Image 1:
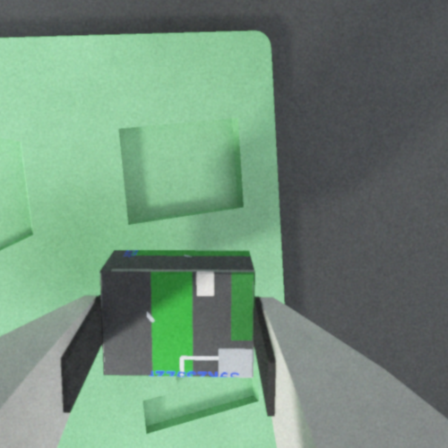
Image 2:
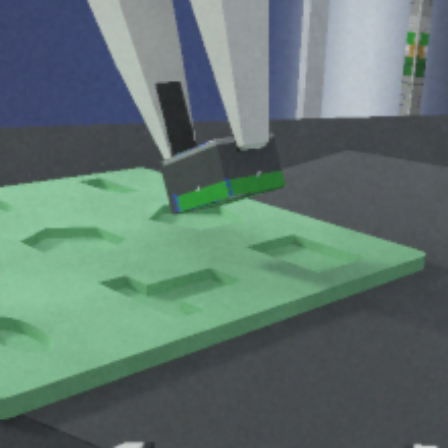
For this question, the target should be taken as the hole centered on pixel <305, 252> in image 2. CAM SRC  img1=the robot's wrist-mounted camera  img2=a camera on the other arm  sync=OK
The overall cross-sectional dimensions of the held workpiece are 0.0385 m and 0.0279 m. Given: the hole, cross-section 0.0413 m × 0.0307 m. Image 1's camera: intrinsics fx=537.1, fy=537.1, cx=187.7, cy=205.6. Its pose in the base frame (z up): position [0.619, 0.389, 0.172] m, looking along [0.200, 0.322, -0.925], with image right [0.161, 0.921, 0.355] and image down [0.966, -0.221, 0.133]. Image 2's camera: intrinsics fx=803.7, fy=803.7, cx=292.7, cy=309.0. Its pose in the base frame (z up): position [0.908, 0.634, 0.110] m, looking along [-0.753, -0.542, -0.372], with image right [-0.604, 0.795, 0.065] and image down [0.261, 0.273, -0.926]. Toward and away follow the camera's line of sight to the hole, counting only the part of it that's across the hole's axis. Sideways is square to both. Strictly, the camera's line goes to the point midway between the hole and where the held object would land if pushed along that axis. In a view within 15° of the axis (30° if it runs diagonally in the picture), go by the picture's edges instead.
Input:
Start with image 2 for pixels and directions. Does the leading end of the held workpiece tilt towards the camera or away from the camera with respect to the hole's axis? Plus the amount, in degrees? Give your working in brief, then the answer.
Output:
If it were straight, the held workpiece would be seen about 76° from end-on
It's seen about 93° from end-on
Its back end leans 93 - 76 = 17° away from the camera, so its leading end points towards the camera
Final answer: Towards, 17 deg
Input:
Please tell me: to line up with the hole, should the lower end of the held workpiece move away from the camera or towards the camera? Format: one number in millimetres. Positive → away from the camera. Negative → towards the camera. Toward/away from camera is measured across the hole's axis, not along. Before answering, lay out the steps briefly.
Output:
Image 2: leading end at (228,201), hole at (305,252)
Image 1: leading end at (181,296), hole at (184,170)
Let g be the gap along the axis, d the offset away from image 2's camera, and s the offset to the right in image 2
s ≈ -32.3 mm
In image 2 it looks 17.6 mm out along the axis: 0.95 g + 0.3 d + 0.02 s = 17.6
In image 1 it looks 6.5 mm out along the axis: 0.36 g - 0.81 d + 0.46 s = 6.5
Solving: g = 24.1 mm, d = -15.6 mm
Final answer: 15.6
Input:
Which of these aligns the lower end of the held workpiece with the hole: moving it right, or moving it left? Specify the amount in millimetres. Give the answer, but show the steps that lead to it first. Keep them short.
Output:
Leading end at (228,201), hole at (305,252)
Gap along the axis ≈ 24.0 mm
Pushed straight in, it lands at (226,259)
Its miss has a component of 78.4 px left
Scale that way ≈ 2.43 px/mm
Offset = 78.4 / 2.43 = 32.3 mm
Final answer: Right, 32.3 mm
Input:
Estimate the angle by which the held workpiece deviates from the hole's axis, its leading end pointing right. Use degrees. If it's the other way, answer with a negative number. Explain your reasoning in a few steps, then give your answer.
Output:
Leading end at (228,201)
20 mm back along its center line: (215,151)
If it were straight, that would be at (229,150)
The difference has a component of 15.0 px left
At about 2.6 px/mm, that's 15.0 / 2.6 = 5.8 mm
Its back end leans asin(5.8 / 20) = 17° that way, so its leading end points right
Final answer: 17
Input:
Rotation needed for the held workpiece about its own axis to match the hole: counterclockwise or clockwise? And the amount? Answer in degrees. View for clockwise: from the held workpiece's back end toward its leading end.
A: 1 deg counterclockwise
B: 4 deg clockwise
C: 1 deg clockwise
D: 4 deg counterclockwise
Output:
D
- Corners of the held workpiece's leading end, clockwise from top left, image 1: (116,251), (247,251), (246,340), (118,339)
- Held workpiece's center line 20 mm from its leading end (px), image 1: (177,323)
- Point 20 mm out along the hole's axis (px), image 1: (208,174)
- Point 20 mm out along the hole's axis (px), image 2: (308,206)
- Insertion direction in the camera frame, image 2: [-0.06, 0.93, 0.37]
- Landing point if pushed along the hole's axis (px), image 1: (156,275)
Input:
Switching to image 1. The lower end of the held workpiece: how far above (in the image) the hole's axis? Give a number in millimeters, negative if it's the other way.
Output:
-35.1
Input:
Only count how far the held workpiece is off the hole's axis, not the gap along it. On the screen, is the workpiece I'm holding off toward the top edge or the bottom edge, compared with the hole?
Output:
bottom
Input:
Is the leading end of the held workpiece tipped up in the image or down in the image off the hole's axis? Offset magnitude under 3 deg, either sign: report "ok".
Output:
Up
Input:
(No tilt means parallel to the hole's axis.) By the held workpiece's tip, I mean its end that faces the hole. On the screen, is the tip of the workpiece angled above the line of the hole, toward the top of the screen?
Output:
Yes
